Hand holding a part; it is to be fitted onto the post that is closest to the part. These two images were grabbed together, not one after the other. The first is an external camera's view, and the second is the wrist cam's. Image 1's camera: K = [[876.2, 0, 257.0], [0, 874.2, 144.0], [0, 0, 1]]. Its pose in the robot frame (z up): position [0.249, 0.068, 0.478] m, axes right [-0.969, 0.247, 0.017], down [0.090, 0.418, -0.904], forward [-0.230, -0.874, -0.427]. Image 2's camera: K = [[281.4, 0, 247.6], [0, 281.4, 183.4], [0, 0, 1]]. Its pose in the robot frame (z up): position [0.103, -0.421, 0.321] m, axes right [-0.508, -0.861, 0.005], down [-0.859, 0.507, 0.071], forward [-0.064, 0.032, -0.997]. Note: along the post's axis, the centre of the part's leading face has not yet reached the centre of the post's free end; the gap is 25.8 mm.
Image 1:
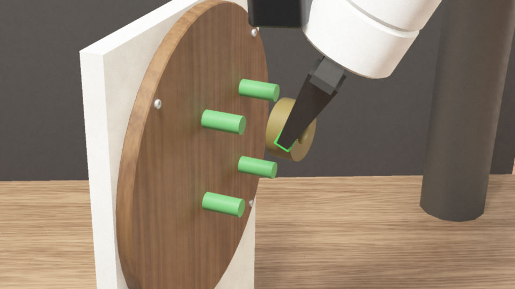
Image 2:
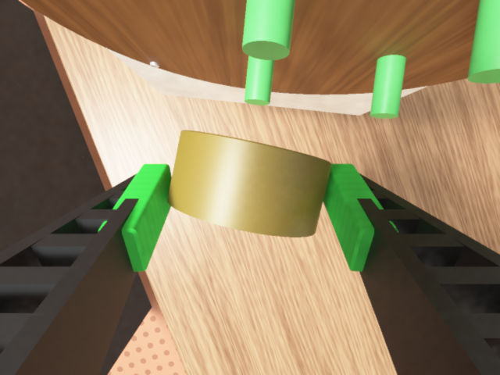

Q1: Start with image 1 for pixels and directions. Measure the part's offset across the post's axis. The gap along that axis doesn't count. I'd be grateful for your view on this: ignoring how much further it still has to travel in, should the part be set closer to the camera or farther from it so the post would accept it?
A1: farther

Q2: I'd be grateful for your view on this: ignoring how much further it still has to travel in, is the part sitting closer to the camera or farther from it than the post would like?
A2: closer

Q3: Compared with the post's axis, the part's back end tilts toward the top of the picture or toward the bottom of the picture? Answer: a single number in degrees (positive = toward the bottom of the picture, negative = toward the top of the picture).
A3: 3

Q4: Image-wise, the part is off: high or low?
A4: High

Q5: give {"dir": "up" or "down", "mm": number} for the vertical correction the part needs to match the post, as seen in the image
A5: {"dir": "down", "mm": 3.7}
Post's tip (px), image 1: (242,125)
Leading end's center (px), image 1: (279,126)
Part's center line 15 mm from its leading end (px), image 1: (300,131)
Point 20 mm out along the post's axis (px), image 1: (270,130)
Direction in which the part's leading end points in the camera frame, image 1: [-0.88, -0.22, 0.42]
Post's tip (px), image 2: (265,51)
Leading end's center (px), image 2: (256,147)
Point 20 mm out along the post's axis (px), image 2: (257,127)
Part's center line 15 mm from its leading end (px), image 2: (243,204)
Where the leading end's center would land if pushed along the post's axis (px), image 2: (267,44)
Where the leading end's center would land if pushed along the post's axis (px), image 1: (242,119)

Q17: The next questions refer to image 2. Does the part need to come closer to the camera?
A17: No.
